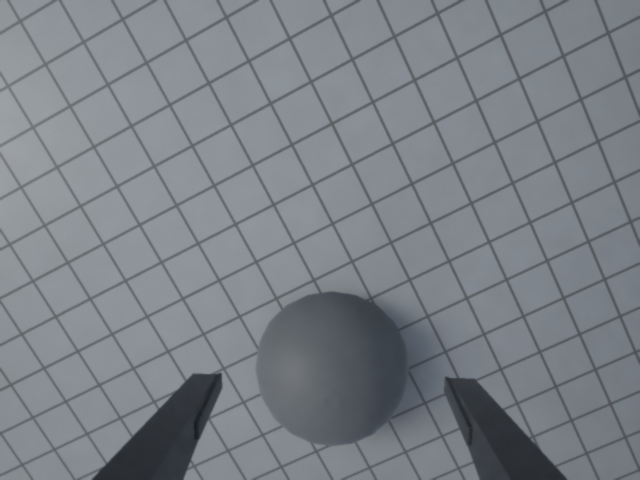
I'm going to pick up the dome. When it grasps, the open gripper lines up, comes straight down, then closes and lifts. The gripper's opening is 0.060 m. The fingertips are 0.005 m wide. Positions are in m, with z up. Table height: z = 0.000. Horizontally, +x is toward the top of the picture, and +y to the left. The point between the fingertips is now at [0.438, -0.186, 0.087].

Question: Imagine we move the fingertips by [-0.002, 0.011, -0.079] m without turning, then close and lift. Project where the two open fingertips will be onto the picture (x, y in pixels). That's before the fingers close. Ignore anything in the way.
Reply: [236, 296] and [378, 298]

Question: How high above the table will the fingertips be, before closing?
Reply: 0.008 m

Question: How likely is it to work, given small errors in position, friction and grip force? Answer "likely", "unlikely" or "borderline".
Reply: unlikely

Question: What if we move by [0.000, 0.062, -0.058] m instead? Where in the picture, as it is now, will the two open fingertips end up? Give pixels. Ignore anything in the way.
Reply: [94, 307] and [249, 310]

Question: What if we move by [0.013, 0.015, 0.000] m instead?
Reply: [164, 334] and [389, 338]
